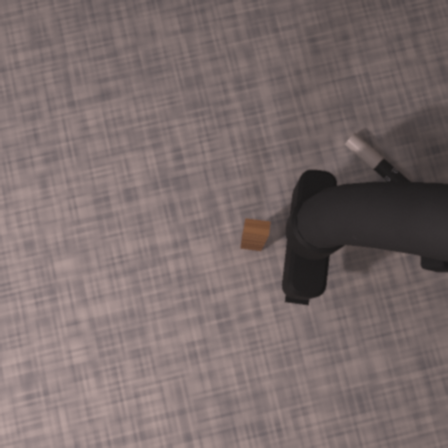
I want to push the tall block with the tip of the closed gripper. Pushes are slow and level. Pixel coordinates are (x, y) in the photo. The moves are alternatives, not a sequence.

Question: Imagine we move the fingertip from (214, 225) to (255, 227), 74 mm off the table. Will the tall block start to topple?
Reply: Yes.

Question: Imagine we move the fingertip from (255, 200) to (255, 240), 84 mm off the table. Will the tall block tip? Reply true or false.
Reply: true
